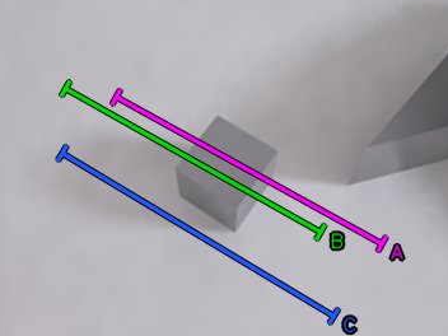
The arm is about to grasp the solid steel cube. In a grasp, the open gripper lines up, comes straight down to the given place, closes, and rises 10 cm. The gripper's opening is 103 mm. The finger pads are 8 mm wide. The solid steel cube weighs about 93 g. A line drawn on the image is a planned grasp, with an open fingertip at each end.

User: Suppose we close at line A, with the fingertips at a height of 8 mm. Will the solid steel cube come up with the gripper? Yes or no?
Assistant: Yes
